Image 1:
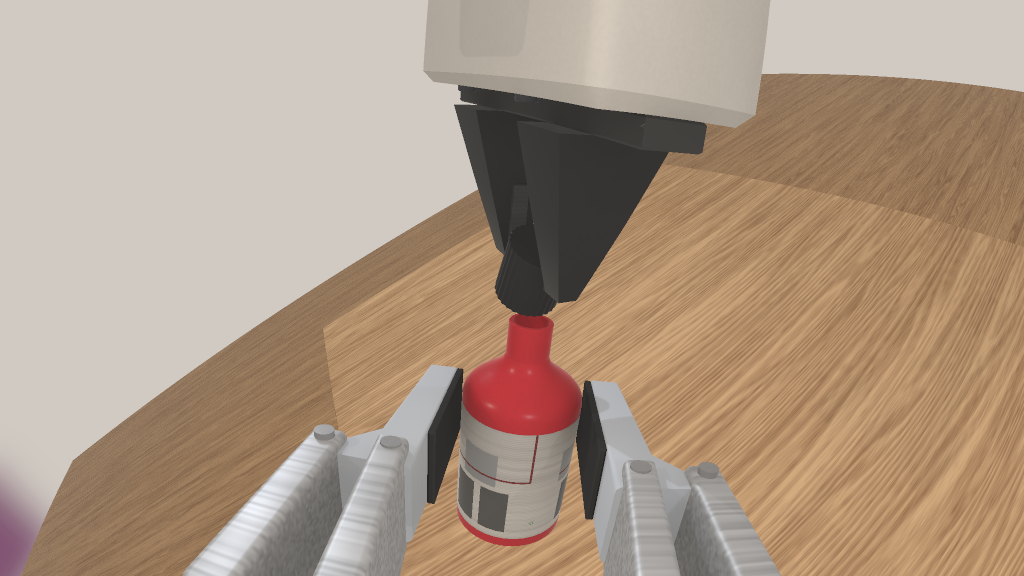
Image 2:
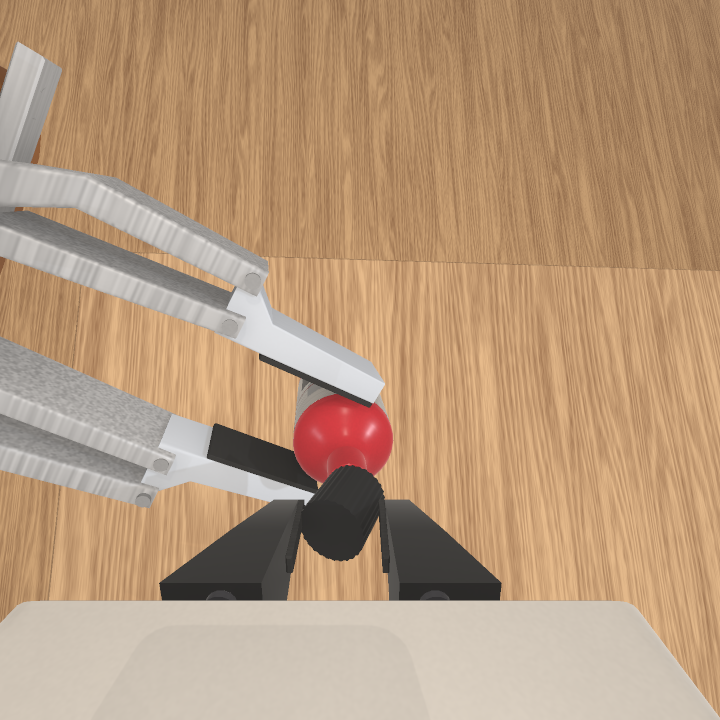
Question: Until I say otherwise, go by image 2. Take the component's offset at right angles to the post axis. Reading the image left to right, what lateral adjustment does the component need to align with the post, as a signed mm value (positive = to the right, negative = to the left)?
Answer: -1.6 mm
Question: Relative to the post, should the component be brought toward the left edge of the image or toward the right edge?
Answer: It should be brought toward the left edge.
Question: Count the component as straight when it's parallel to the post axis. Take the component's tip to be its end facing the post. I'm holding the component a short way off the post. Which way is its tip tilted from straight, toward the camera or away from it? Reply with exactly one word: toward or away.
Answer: away
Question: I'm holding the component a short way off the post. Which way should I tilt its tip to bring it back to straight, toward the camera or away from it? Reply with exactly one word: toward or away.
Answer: toward
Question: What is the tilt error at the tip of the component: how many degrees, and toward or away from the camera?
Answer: 6° away from the camera
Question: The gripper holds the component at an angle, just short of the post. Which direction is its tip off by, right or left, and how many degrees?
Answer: Right, 26 degrees
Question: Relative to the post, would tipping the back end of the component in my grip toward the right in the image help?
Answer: Yes
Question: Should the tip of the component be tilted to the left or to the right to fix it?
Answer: The tip should be tilted to the left.
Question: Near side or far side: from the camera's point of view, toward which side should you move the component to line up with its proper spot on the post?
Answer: Far side
